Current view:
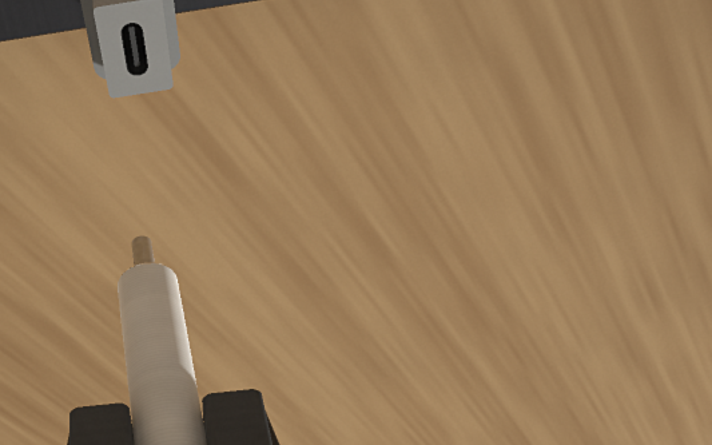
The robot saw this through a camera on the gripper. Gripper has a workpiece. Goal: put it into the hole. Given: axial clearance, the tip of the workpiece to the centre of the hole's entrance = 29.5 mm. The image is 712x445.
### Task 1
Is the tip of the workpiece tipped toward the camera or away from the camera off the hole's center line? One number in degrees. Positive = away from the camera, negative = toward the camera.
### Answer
-1
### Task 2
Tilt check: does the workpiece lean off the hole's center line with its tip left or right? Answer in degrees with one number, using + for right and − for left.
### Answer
-1
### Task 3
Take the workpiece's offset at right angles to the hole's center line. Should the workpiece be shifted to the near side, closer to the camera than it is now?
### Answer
Yes
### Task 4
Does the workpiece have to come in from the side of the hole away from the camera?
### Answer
Yes
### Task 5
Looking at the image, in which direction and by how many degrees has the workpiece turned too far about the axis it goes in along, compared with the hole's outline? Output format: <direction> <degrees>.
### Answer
clockwise 3
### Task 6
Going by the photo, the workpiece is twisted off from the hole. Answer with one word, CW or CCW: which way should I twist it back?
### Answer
CCW
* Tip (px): [143, 257]
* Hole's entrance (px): [134, 49]
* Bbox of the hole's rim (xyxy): [120, 22, 148, 75]
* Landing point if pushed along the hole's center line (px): [127, 120]
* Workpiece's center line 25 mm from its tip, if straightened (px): [162, 428]
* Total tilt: 2 degrees
